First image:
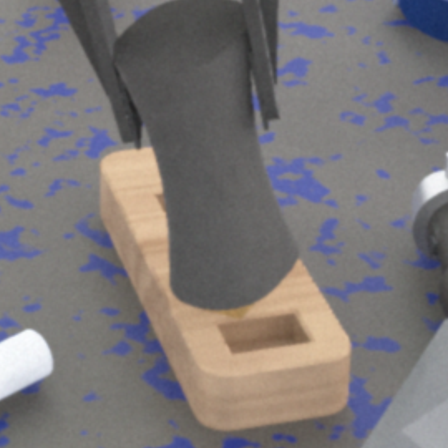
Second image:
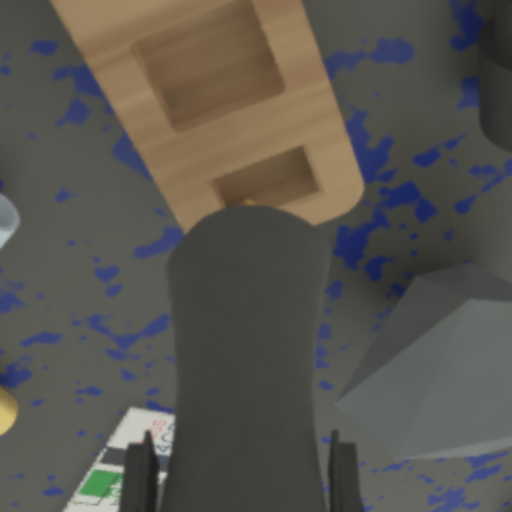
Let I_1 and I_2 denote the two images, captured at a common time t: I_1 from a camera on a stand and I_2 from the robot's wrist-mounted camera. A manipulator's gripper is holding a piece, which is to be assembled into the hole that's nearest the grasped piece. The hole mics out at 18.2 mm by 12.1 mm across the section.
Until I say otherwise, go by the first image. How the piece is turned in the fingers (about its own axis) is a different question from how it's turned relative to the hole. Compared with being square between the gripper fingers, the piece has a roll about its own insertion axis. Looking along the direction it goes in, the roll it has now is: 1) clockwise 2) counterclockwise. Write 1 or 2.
1
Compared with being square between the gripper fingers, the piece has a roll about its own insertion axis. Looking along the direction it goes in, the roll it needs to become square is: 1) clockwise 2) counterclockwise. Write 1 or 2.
2
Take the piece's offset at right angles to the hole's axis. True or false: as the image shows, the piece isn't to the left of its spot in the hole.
False
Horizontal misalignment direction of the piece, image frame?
left
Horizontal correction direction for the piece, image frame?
right
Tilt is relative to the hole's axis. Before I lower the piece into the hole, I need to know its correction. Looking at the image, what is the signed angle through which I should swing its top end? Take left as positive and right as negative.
-12°
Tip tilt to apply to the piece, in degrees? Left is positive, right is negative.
+12°
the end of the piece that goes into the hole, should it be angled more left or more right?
left
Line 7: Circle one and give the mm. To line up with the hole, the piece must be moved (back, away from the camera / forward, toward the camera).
Back, away from the camera, 1 mm
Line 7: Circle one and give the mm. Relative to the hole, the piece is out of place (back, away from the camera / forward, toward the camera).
Forward, toward the camera, 1 mm
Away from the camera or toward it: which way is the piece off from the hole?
toward
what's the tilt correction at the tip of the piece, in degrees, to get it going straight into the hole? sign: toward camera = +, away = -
+4°
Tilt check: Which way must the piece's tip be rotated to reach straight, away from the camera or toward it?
The tip must be rotated 4° toward the camera.
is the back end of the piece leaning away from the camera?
no
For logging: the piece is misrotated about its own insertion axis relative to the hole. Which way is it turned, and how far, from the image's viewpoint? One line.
counterclockwise 41 degrees
